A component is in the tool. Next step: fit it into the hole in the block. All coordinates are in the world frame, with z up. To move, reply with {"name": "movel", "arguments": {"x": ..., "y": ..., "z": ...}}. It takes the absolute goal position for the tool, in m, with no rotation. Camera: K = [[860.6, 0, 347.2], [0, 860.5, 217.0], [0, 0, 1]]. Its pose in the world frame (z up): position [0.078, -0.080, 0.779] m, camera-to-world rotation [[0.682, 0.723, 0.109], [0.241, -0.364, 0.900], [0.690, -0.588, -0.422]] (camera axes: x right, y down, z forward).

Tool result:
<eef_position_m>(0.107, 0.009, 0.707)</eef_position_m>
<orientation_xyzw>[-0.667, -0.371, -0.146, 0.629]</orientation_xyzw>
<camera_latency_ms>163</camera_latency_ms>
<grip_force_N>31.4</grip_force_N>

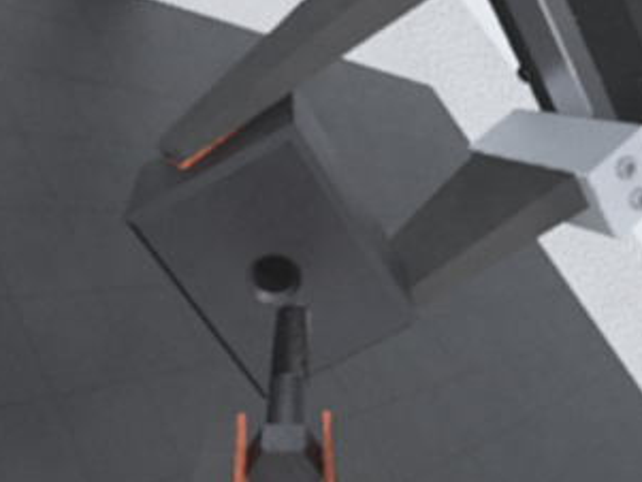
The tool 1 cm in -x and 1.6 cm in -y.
{"name": "movel", "arguments": {"x": 0.097, "y": -0.007, "z": 0.707}}
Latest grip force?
31.4 N
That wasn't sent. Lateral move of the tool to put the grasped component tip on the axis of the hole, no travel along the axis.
{"name": "movel", "arguments": {"x": 0.104, "y": 0.008, "z": 0.706}}
